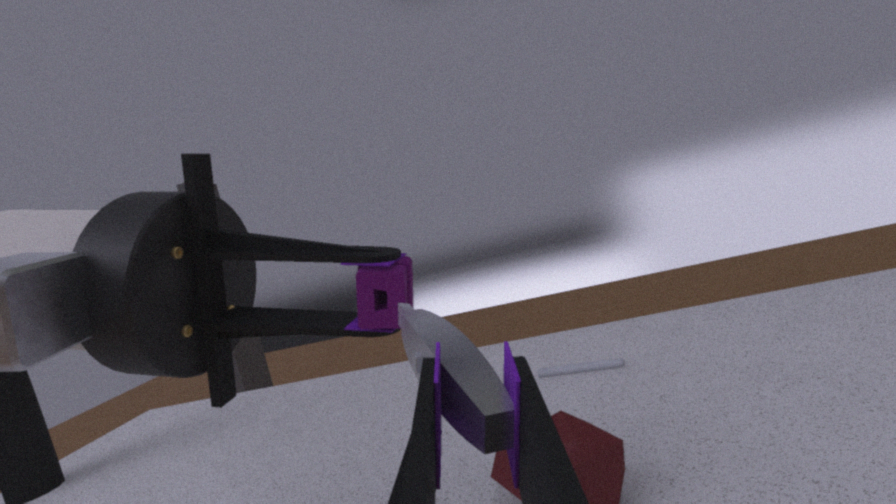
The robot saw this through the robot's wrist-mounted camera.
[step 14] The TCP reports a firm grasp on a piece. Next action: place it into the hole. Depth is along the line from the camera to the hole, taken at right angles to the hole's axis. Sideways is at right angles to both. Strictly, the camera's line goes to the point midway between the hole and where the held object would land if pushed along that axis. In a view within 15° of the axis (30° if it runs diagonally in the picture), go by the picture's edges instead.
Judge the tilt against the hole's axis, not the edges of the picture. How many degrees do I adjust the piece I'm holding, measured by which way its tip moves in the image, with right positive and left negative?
18°

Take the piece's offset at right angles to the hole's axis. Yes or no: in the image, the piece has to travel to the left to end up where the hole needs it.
Yes

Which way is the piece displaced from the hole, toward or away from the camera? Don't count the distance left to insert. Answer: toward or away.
toward

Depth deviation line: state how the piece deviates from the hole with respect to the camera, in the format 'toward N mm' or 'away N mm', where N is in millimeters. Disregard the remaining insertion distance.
toward 5 mm
